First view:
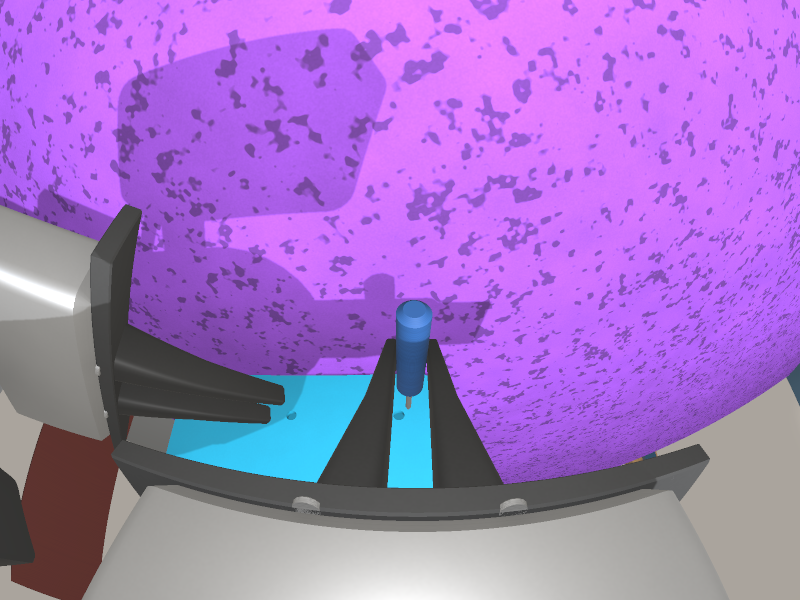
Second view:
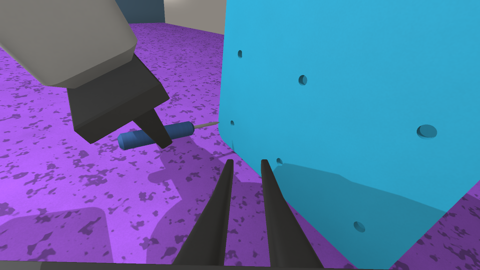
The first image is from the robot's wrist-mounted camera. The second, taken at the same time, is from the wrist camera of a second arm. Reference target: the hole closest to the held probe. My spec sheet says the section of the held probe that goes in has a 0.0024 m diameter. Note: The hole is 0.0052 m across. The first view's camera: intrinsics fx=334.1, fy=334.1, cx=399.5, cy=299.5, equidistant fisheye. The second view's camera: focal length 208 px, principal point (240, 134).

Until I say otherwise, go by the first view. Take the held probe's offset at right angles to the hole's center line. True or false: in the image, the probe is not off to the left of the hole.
True
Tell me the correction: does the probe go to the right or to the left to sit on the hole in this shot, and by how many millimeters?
To the left, 4.4 millimeters
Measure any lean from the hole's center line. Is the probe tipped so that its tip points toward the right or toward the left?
Its tip points toward the left.
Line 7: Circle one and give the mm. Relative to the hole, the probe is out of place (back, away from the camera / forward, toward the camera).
Forward, toward the camera, 1.2 mm
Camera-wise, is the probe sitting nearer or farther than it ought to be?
nearer
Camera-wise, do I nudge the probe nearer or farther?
farther
